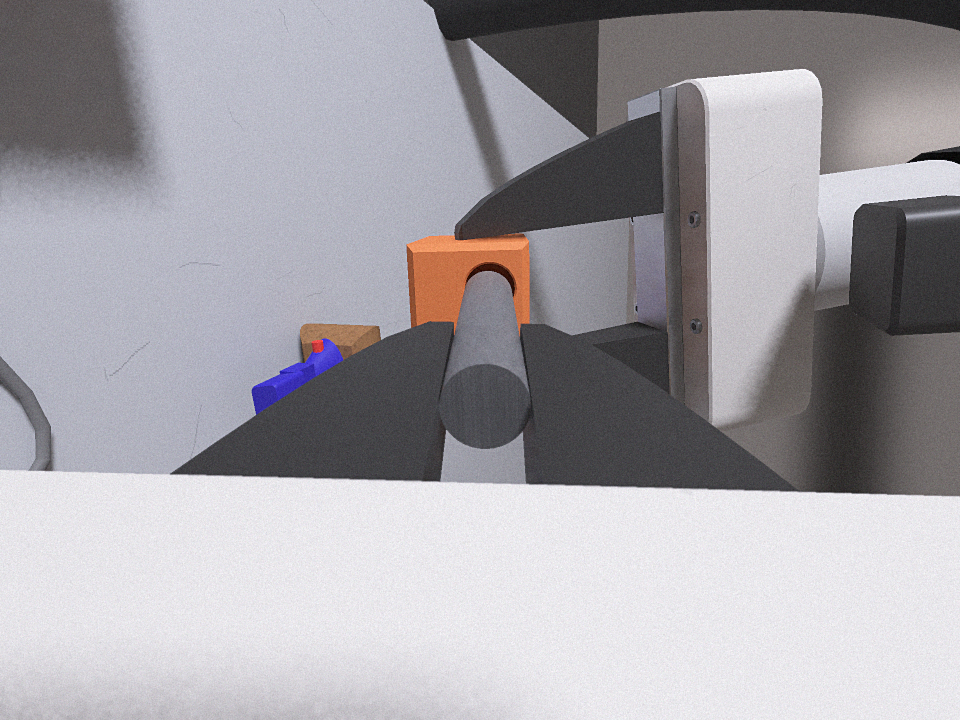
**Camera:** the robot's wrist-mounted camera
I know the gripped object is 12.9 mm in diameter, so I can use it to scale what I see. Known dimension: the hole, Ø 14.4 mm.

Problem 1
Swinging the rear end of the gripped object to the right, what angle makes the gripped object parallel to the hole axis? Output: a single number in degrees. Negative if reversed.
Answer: -1.3

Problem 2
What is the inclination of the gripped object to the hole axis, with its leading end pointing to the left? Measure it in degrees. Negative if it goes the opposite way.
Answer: 1.3
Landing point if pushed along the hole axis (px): [488, 289]
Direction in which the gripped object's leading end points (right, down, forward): [0.02, -0.31, 0.95]
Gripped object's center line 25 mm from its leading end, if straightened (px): [484, 311]
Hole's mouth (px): [489, 289]

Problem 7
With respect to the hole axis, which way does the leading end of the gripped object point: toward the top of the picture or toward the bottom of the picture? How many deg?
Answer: Up, 3.4°

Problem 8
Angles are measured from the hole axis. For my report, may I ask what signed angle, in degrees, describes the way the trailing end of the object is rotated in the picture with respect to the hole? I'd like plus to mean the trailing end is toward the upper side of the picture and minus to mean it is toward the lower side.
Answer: -3.4°
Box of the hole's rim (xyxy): [464, 263, 514, 313]
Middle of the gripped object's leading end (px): [487, 295]
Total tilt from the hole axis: 3.7°
